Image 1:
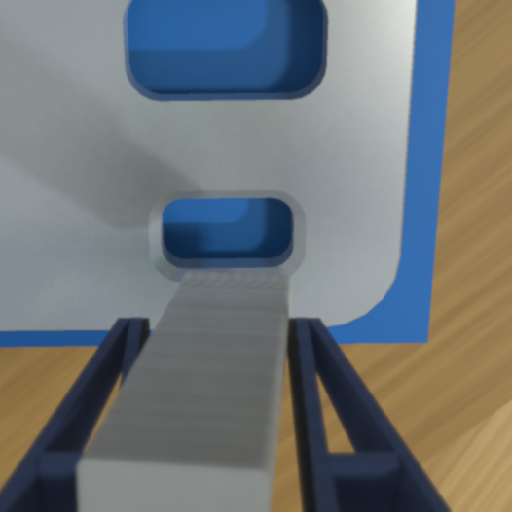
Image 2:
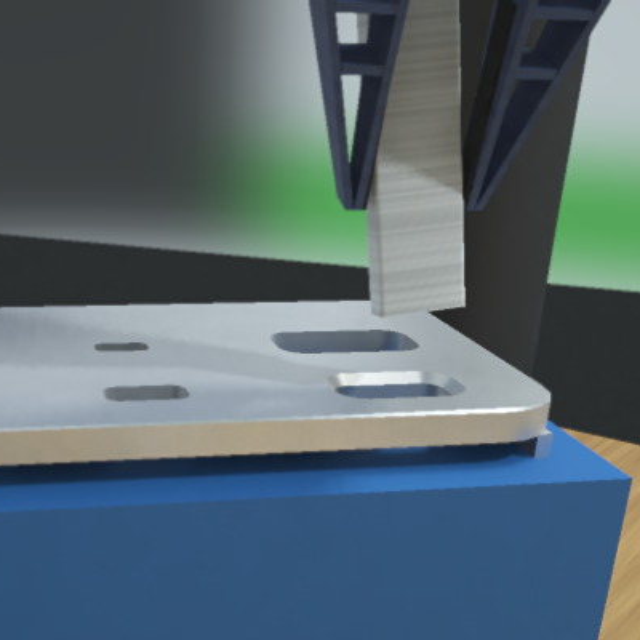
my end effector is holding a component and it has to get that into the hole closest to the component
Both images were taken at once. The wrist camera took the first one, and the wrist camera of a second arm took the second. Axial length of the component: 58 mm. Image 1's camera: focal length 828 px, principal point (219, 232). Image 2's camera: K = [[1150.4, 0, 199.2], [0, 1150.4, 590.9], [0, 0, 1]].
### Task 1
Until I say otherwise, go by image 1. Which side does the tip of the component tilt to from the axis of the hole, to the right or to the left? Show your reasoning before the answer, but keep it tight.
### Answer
Tip at (237, 293)
50 mm back along its center line: (186, 453)
If it were straight, that would be at (248, 503)
The difference has a component of 59.1 px to the left
At about 10.52 px/mm, that's 59.1 / 10.52 = 5.6 mm
Its tail end leans asin(5.6 / 50) = 6° that way, so its tip points to the right
=> Right

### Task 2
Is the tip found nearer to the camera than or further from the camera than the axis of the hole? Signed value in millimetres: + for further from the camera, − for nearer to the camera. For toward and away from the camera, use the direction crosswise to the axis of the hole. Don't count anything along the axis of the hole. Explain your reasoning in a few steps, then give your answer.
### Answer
Image 1: tip at (237, 293), hole at (227, 237)
Image 2: tip at (417, 309), hole at (395, 384)
Let g be the gap along the axis, d the offset away from image 1's camera, and s the offset to the right in image 1
s ≈ 1.3 mm
In image 1 it looks 8.6 mm out along the axis: 0.34 g + 0.94 d - 0.01 s = 8.6
In image 2 it looks 14.0 mm out along the axis: 0.96 g - 0.26 d + 0.11 s = 14.0
Solving: g = 15.4 mm, d = 3.6 mm
=> 3.6

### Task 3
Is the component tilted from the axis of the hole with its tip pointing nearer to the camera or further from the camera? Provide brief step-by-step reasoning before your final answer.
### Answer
If it were straight, the component would be seen about 24° from end-on
It's seen about 18° from end-on
Its tail end leans 24 - 18 = 6° nearer to the camera, so its tip points further from the camera
=> Further
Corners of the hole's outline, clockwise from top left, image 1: (158, 202), (295, 201), (293, 271), (161, 273)
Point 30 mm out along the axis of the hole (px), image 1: (229, 313)
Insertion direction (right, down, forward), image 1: [0.00, -0.33, 0.94]
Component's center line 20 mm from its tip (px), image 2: (413, 197)
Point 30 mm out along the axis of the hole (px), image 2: (412, 225)
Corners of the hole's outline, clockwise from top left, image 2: (329, 376), (437, 373), (462, 392), (349, 396)
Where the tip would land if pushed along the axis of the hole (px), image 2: (408, 389)
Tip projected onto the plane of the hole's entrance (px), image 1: (235, 257)

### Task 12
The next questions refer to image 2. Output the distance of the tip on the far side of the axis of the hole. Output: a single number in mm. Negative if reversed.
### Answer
-2.7

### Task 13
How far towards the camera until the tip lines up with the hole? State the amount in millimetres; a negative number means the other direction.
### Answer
-2.7
